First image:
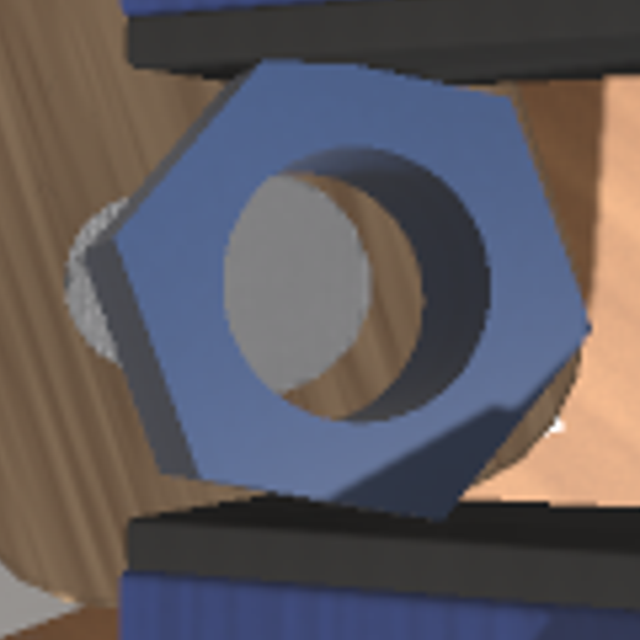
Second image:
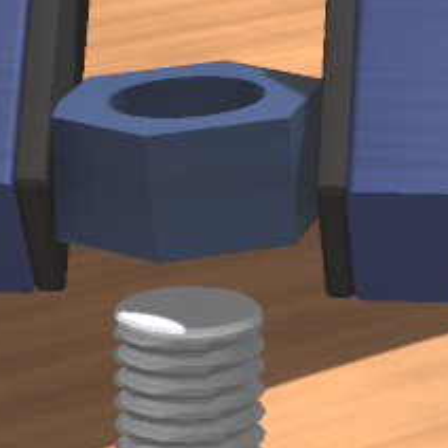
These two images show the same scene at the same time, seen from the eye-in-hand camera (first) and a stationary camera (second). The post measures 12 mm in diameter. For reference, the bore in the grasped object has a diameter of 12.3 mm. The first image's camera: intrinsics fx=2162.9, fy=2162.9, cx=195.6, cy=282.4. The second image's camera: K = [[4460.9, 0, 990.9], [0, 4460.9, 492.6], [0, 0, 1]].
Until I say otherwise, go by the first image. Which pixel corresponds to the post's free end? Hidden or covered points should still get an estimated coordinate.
(263, 282)
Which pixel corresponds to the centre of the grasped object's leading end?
(302, 298)
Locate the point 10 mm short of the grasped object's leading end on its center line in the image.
(357, 284)
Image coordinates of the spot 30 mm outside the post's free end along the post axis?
(441, 282)
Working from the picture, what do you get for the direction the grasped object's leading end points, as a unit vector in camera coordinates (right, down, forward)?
[-0.20, 0.07, 0.98]
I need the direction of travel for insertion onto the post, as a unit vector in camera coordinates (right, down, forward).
[-0.20, 0.00, 0.98]
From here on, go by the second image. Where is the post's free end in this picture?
(188, 307)
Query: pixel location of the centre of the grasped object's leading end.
(197, 222)
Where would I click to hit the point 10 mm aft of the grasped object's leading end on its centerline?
(186, 99)
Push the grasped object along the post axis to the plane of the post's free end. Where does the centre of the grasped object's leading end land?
(198, 306)
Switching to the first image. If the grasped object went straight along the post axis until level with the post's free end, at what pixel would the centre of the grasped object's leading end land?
(269, 297)
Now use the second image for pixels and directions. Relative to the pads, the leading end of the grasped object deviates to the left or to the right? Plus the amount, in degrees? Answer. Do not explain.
4° right
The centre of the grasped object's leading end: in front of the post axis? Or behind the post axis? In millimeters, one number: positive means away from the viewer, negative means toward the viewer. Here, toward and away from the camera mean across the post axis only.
0
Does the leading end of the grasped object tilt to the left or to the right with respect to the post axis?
right
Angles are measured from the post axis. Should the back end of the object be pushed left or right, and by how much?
Right, 4°
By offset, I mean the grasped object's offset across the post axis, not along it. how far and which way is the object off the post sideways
1 mm right
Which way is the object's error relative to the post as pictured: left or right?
Right
